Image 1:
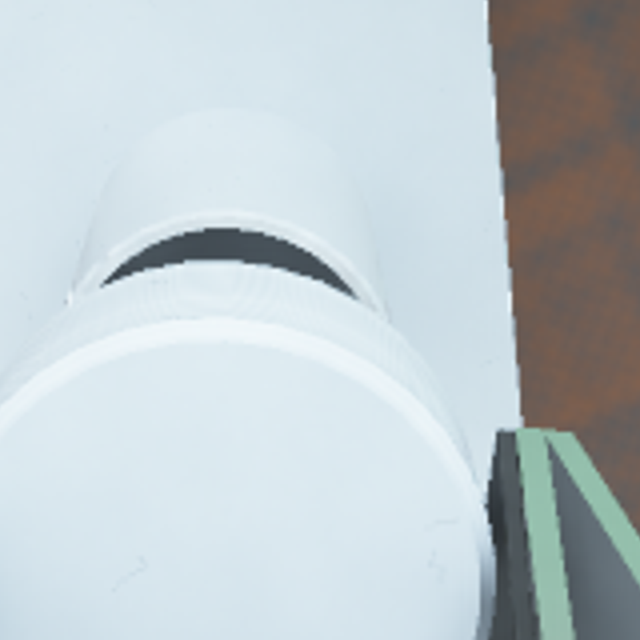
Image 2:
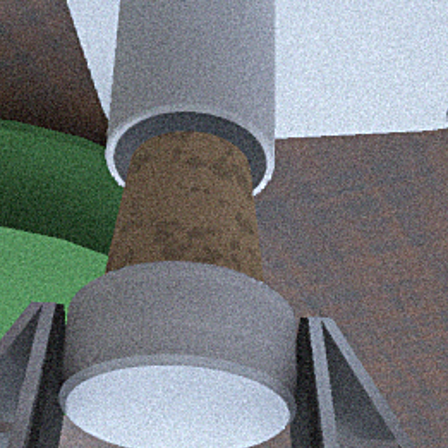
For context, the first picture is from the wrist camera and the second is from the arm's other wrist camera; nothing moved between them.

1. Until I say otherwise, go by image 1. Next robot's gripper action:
It's lined up and straight, so slide it straight in.
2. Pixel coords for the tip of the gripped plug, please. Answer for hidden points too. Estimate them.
(225, 389)
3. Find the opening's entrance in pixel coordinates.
(225, 385)
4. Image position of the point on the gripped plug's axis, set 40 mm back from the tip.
(215, 591)
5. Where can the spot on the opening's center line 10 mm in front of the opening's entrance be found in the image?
(223, 426)
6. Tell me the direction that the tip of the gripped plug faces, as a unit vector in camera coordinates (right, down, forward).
[-0.04, -0.39, 0.92]
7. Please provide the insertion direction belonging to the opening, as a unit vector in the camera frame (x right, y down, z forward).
[-0.03, -0.39, 0.92]
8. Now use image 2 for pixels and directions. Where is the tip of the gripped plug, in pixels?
(190, 170)
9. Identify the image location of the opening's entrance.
(190, 163)
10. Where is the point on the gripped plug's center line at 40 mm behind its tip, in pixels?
(178, 407)
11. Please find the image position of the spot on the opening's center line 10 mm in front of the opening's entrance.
(187, 217)
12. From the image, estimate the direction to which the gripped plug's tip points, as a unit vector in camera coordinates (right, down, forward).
[0.02, -0.91, 0.40]
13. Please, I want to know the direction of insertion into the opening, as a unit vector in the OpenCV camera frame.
[0.02, -0.91, 0.40]
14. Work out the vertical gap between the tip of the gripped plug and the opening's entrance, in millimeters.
1.3 mm
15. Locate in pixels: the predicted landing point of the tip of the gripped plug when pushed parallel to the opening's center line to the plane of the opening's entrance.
(190, 164)
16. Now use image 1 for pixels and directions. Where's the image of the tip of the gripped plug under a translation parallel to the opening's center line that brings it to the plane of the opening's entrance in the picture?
(225, 384)
